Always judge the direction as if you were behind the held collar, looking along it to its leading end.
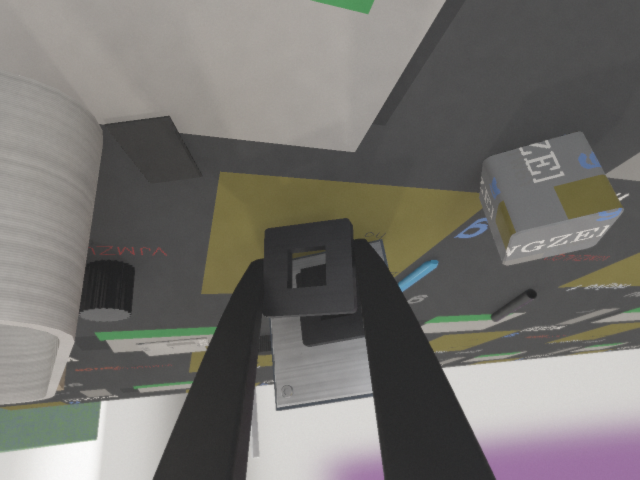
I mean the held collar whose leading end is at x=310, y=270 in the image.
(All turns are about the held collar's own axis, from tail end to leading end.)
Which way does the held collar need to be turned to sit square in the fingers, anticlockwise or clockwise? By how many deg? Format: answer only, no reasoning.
Anticlockwise, 7°
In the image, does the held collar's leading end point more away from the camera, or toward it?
Away
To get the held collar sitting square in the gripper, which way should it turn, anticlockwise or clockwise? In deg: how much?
Anticlockwise, 7°
